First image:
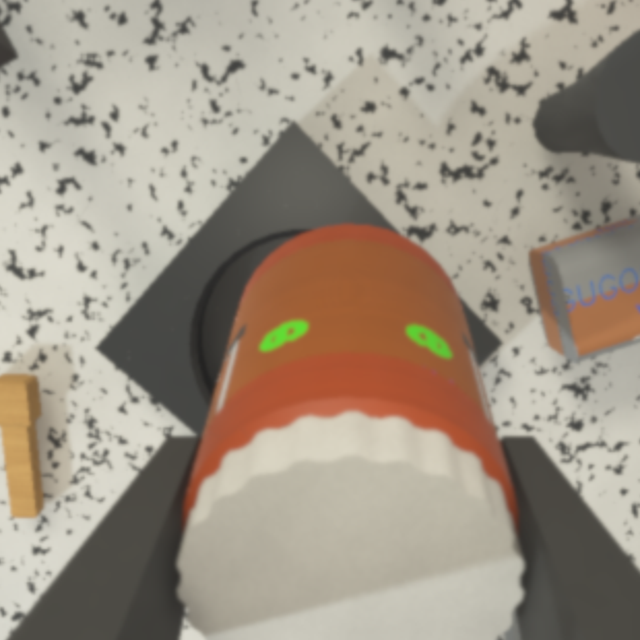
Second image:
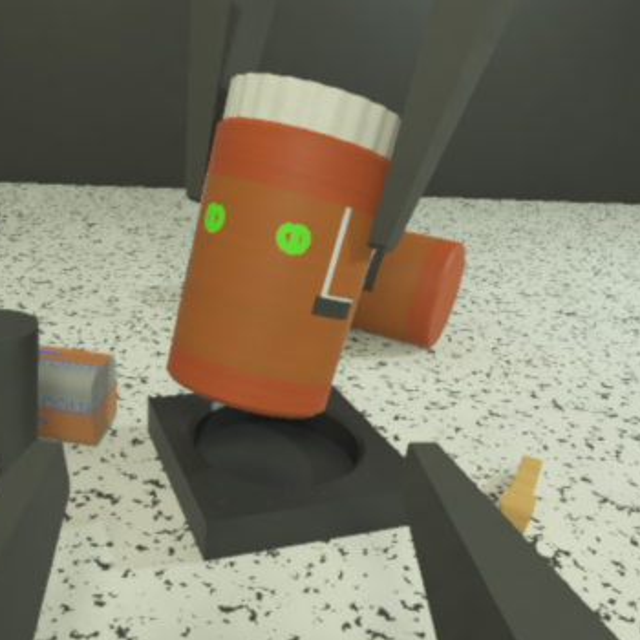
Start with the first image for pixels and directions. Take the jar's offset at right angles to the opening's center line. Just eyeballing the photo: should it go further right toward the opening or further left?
It should go further left.
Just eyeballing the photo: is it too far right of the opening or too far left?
It's too far right.
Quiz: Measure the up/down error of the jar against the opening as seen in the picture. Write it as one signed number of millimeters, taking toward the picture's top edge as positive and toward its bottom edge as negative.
+9.0 mm
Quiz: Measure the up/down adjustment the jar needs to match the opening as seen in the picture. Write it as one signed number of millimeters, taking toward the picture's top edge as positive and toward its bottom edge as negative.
-9.0 mm
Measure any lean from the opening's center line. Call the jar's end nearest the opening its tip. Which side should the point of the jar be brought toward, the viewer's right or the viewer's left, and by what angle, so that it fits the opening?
The viewer's left, 3°
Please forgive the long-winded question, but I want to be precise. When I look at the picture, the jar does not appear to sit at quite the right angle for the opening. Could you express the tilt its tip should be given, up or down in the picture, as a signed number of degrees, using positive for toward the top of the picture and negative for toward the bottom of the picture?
-16°
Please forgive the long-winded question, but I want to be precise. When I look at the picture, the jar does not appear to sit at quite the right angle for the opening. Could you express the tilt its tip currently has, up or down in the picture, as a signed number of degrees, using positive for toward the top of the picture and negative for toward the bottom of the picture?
+16°
